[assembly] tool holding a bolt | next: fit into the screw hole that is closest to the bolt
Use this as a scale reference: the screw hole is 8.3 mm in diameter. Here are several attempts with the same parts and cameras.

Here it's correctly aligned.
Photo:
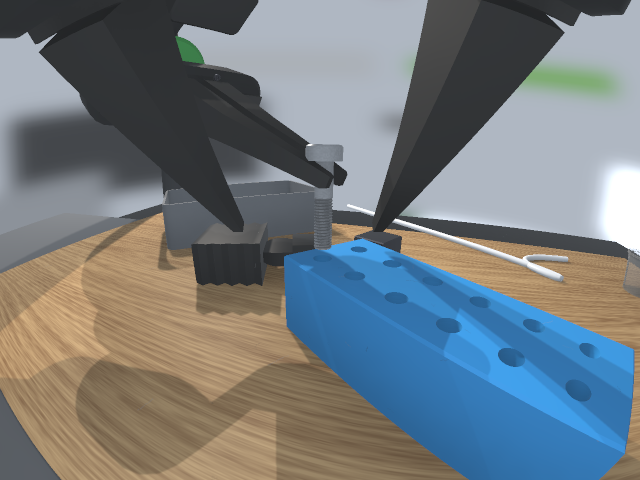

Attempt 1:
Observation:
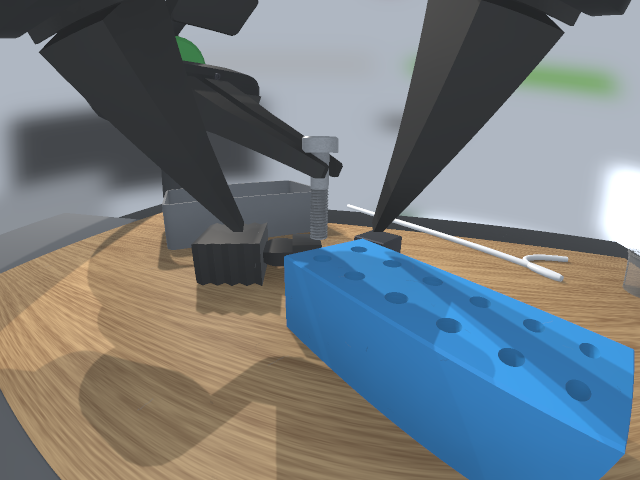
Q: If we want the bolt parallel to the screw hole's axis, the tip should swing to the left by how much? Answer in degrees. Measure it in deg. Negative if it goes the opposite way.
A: 0
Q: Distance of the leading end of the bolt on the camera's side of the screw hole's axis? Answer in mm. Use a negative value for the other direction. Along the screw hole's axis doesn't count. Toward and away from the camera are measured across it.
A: -4
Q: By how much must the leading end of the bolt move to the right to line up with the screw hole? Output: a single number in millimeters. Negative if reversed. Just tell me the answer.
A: 2
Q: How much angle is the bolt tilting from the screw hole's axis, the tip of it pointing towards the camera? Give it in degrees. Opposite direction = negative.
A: 0

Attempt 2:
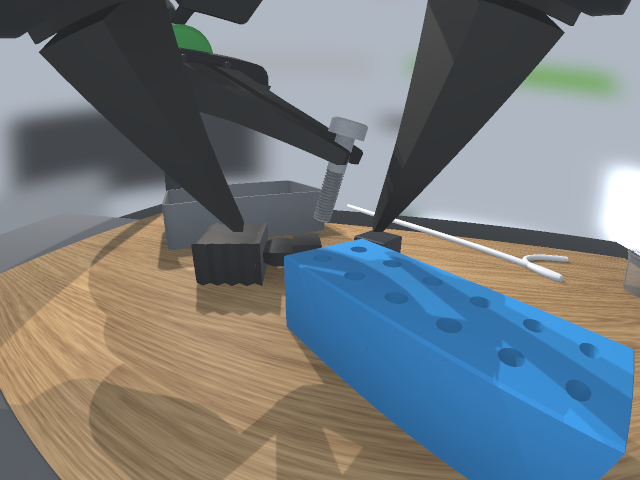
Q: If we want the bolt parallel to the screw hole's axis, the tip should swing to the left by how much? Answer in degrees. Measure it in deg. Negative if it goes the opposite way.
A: -14
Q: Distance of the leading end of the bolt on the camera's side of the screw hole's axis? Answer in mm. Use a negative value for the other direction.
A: -4
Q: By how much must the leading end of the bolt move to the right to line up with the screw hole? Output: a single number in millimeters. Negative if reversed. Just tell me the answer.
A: 1
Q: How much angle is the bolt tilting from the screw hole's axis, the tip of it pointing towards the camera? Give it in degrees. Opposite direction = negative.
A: -5

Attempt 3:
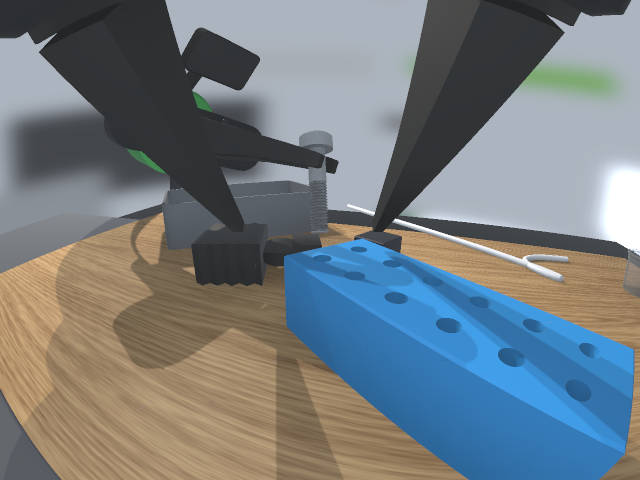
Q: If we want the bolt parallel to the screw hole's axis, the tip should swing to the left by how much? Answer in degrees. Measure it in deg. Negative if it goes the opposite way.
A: 4
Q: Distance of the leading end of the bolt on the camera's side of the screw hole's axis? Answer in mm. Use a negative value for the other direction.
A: 0
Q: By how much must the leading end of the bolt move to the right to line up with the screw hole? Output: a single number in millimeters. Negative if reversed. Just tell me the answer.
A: 1
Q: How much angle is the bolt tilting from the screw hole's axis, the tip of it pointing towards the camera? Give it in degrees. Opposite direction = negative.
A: 21
